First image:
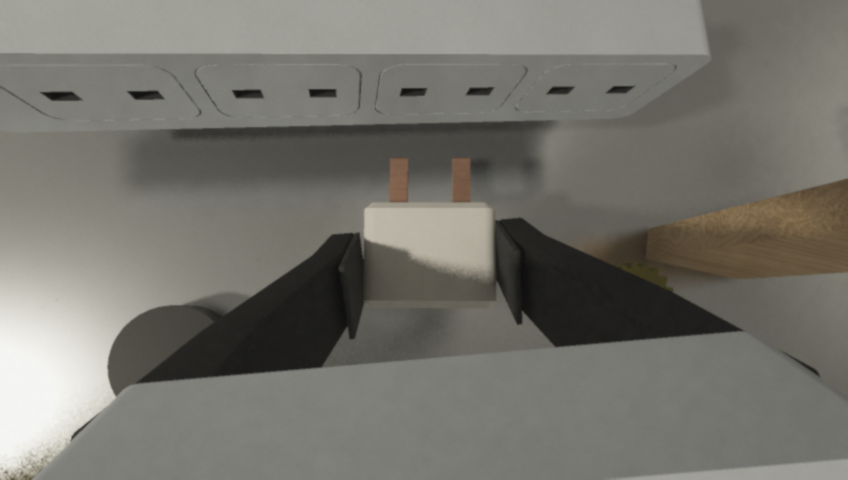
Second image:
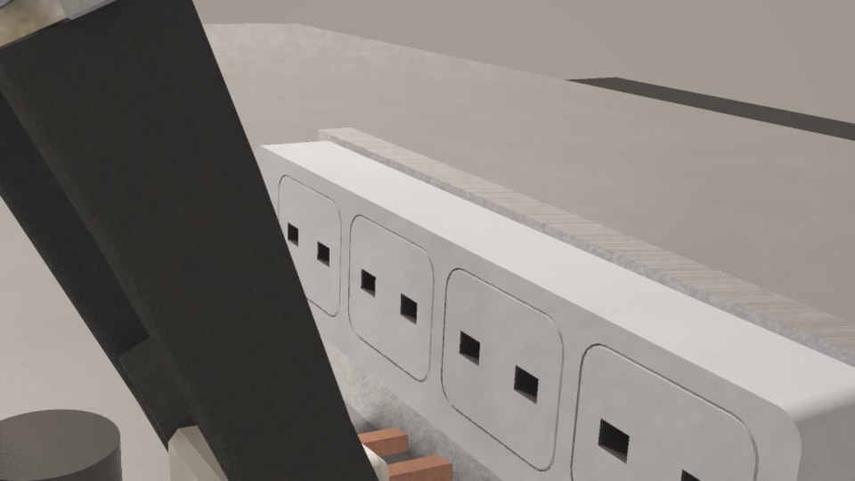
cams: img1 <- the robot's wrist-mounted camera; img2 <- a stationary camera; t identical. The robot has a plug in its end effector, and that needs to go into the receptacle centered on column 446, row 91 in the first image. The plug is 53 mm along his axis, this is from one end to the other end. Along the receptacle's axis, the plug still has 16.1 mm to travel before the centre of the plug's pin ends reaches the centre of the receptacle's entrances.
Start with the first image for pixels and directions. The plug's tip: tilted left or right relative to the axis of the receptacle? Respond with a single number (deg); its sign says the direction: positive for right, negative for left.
5
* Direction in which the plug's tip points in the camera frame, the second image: [0.90, -0.09, 0.43]

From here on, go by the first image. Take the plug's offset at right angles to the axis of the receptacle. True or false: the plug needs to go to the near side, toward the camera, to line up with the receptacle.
True

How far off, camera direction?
18 mm too far from the camera.
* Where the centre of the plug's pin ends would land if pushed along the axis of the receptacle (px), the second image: [482, 437]
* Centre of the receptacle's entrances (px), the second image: [496, 365]
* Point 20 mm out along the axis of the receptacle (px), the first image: [452, 151]
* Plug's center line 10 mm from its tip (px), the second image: [383, 460]

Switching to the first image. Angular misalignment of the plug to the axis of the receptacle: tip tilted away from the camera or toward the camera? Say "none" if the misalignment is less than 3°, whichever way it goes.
none
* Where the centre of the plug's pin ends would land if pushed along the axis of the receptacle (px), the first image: [426, 116]
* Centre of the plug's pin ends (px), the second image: [423, 452]
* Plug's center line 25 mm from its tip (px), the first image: [429, 227]
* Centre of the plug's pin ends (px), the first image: [430, 158]
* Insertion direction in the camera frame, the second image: [0.85, -0.11, 0.51]
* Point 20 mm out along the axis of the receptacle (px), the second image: [420, 382]

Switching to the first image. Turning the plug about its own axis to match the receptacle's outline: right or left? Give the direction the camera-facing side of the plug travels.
Right

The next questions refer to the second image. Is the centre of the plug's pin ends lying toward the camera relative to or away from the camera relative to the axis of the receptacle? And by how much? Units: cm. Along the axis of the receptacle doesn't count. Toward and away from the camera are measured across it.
1.3 cm away

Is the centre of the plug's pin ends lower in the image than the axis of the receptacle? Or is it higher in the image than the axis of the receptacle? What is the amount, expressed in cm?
1.5 cm lower

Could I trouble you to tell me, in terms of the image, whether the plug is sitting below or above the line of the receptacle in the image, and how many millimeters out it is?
Below, 15 mm
